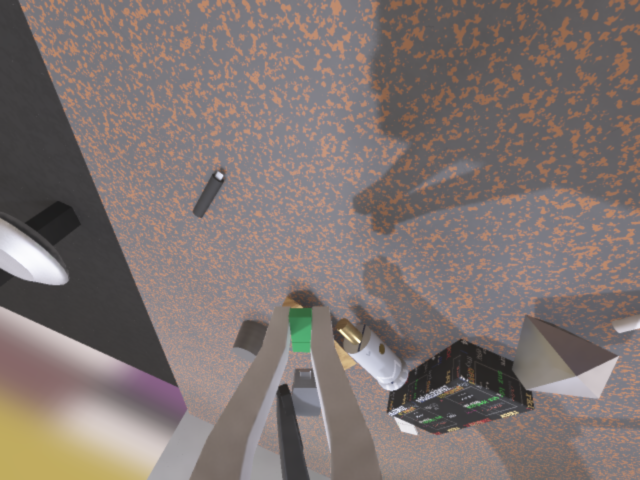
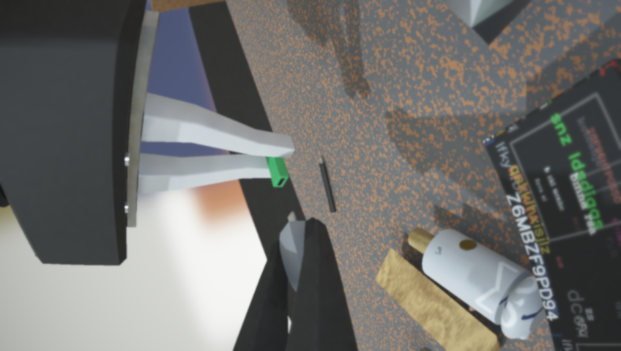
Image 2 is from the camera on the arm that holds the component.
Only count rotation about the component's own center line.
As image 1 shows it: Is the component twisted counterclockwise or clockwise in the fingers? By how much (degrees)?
Clockwise, 23 degrees
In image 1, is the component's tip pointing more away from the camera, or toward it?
Toward
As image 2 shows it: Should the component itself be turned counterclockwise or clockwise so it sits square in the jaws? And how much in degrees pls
Clockwise, 23 degrees
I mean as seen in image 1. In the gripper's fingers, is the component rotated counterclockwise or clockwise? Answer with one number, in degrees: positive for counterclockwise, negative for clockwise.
-23
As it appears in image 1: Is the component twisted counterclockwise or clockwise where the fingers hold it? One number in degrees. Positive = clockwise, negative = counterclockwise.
23
